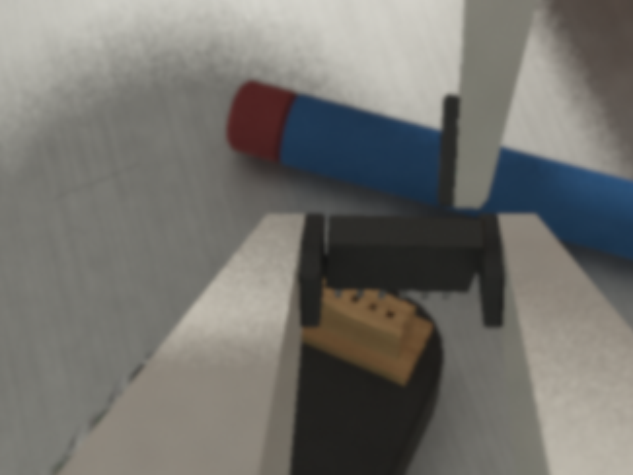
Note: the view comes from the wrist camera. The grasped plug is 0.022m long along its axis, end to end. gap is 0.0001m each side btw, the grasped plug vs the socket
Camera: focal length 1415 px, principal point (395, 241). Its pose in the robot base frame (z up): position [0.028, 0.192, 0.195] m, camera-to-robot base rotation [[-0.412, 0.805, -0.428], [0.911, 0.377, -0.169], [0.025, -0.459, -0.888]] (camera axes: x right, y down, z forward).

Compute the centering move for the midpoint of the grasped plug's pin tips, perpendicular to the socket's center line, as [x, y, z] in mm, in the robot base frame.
[-5.5, -8.7, 0.0]

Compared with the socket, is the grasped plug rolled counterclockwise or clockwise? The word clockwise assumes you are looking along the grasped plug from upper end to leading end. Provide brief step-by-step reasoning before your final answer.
Across its leading end, its midline runs from (335, 294) to (448, 297)
Matched to the socket, that would run from (340, 271) to (444, 319)
So it's rolled about 25° counterclockwise
Final answer: counterclockwise

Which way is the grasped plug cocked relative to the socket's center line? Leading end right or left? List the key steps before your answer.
Leading end at (392, 295)
20 mm back along its center line: (405, 239)
If it were straight, that would be at (396, 215)
The difference has a component of 9.2 px right
At about 9.51 px/mm, that's 9.2 / 9.51 = 1.0 mm
Its upper end leans asin(1.0 / 20) = 3° that way, so its leading end points left
Final answer: left

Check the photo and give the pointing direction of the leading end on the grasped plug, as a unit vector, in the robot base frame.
[-0.10, -0.10, -0.99]

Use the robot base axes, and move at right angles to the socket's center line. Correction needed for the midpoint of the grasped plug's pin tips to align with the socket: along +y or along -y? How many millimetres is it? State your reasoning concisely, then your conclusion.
Move right ≈ -5.7 mm, along [-0.40, 0.91, 0.00]
Move to the far side ≈ 8.5 mm, along [-0.91, -0.40, 0.00]
y: -5.7 × 0.91 + 8.5 × -0.4 = -8.6 mm
Final answer: -y, 8.6 mm

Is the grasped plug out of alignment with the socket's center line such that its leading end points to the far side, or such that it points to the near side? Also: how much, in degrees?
far side, 8 degrees

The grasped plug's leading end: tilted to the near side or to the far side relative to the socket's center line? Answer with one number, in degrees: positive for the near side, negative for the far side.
-8

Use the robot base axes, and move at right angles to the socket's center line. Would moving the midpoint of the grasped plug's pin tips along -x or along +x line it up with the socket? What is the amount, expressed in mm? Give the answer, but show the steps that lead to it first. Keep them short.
Move right ≈ -5.7 mm, along [-0.40, 0.91, 0.00]
Move to the far side ≈ 8.5 mm, along [-0.91, -0.40, 0.00]
x: -5.7 × -0.4 + 8.5 × -0.91 = -5.5 mm
Final answer: -x, 5.5 mm

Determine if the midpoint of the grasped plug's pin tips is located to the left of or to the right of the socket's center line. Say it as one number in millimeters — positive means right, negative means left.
5.7

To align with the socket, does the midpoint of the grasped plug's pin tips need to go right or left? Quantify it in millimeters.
left, 5.7 mm

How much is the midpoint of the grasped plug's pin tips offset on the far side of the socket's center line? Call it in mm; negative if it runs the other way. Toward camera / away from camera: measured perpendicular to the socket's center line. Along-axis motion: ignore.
-8.5

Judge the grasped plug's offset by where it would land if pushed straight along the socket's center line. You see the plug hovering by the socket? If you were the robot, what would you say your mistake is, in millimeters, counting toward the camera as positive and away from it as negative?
+8.5 mm

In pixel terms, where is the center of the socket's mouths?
(346, 295)

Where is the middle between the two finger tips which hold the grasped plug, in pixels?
(401, 237)

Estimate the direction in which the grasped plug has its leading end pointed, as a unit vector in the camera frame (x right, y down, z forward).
[-0.07, 0.33, 0.94]

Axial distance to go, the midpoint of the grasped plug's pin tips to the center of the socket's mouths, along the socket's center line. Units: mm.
18.3 mm

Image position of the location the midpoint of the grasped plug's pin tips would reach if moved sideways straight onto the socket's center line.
(345, 230)
